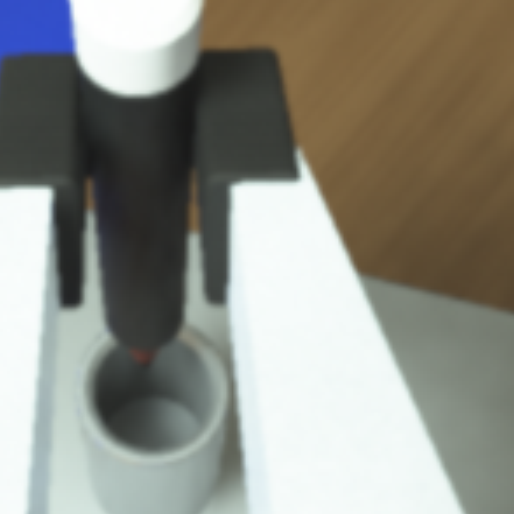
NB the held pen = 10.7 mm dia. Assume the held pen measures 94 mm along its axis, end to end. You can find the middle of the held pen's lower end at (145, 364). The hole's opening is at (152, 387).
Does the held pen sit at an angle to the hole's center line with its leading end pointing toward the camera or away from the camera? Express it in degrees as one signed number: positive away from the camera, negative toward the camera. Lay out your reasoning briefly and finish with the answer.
If it were straight, the held pen would be seen about 19° from end-on
It's seen about 19° from end-on
Its upper end leans 19 - 19 = 0°
So: 0
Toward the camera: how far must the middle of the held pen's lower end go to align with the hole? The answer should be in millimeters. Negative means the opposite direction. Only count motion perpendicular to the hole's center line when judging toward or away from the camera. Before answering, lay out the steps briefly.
Leading end at (145, 364), hole at (152, 387)
Gap along the axis ≈ 6.3 mm
Pushed straight in, it lands at (145, 377)
Its miss has a component of 10.0 px away from the camera
Scale that way ≈ 6.66 px/mm
Offset = 10.0 / 6.66 = 1.5 mm
So: +1.5
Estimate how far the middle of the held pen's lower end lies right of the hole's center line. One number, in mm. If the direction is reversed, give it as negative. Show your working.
Leading end at (145, 364), hole at (152, 387)
Gap along the axis ≈ 6.3 mm
Pushed straight in, it lands at (145, 377)
Its miss has a component of 6.3 px left
Scale that way ≈ 6.81 px/mm
Offset = 6.3 / 6.81 = 0.9 mm
So: -0.9
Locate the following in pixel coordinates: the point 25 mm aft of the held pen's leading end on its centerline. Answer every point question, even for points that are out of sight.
(144, 299)
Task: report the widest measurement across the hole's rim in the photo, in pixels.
121
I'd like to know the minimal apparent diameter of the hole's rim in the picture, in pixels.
118
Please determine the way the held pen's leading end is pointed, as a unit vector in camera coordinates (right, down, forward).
[0.01, 0.52, 0.85]
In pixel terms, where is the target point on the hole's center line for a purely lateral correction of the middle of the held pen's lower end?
(152, 374)
